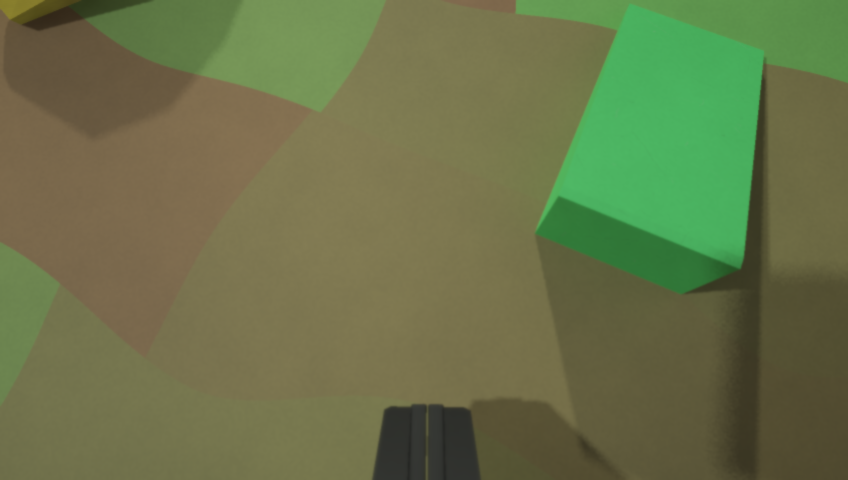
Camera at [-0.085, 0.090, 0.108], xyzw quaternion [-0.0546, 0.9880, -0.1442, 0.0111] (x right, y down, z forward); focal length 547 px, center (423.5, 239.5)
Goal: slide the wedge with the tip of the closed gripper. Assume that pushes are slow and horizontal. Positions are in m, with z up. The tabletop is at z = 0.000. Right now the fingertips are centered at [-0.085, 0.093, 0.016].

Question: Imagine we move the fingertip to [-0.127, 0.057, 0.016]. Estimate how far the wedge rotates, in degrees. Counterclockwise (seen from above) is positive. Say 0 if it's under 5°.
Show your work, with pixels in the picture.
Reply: The push goes from [427, 425] to [688, 237].
In the picture, it goes mostly right.
The center of mass is at [654, 156]. Projected to the push's height, it's at [673, 135].
The push's line passes below the center of mass.
Pushing right, below the center of mass, turns it counterclockwise.
Answer: 16
